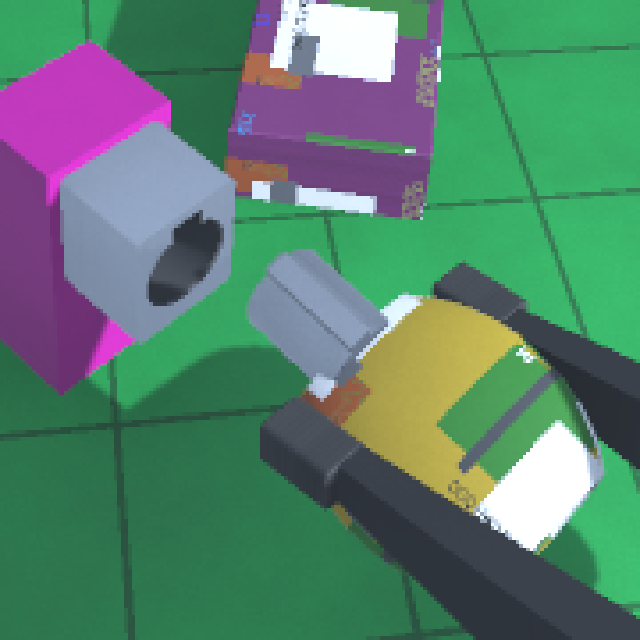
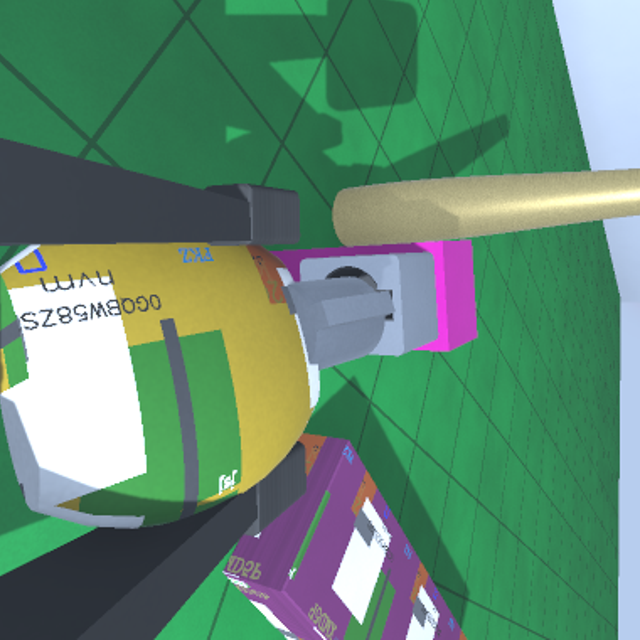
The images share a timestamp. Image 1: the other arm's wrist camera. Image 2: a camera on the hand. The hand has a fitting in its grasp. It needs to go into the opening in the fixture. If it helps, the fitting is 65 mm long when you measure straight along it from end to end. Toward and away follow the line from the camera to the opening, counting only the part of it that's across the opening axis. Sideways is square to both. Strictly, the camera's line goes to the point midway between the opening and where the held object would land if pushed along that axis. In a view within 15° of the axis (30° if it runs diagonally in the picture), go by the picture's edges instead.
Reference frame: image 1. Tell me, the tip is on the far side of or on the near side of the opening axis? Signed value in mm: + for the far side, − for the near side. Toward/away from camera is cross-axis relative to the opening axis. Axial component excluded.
-14
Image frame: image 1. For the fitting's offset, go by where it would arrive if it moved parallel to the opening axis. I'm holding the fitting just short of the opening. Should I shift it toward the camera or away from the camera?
I should shift it away from the camera.
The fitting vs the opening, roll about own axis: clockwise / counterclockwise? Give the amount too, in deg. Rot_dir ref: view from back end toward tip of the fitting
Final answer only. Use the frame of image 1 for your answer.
Counterclockwise, 18°
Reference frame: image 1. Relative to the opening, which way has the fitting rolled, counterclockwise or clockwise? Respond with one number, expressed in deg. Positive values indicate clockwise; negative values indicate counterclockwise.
-18
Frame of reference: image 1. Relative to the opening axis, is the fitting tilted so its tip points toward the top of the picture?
Yes
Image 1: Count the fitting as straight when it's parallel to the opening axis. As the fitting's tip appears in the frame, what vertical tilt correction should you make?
Tip tilted down
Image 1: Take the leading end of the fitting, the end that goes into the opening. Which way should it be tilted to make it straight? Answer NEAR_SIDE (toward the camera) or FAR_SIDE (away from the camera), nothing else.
FAR_SIDE
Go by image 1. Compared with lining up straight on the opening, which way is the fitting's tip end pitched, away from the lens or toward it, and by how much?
Toward the lens, 5°
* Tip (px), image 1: (278, 283)
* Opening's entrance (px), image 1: (186, 263)
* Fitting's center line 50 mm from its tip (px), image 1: (484, 473)
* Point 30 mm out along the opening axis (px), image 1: (295, 353)
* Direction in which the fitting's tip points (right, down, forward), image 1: [-0.72, -0.58, 0.39]
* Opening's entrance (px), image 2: (349, 305)
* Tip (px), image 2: (353, 316)
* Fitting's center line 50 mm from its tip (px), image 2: (131, 361)
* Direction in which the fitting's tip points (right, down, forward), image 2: [0.58, 0.00, 0.81]
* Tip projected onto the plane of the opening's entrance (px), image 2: (404, 303)
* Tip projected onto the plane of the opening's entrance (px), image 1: (186, 208)
